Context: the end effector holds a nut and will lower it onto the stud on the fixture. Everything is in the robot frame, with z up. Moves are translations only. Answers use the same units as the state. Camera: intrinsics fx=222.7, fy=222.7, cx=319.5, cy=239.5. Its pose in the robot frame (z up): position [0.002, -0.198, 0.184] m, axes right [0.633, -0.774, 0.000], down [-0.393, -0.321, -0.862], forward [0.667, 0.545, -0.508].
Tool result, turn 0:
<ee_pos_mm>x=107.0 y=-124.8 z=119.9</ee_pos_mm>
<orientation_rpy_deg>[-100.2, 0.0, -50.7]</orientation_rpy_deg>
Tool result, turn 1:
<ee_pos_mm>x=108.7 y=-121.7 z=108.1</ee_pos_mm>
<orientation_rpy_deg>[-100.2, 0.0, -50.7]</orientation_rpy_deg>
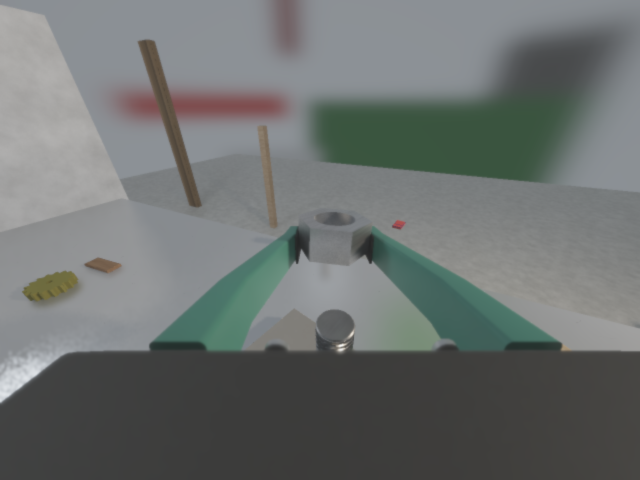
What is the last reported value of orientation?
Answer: [-100.2, 0.0, -50.7]

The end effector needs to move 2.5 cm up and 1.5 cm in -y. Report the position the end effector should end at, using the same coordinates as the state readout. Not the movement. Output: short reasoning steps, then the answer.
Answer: Now at x=108.7 y=-121.7 z=108.1
Move by x=0.0 y=-15.0 z=25.0
x: 108.7 + 0.0 = 108.7
y: -121.7 - 15.0 = -136.7
z: 108.1 + 25.0 = 133.1
Answer: x=108.7 y=-136.7 z=133.1
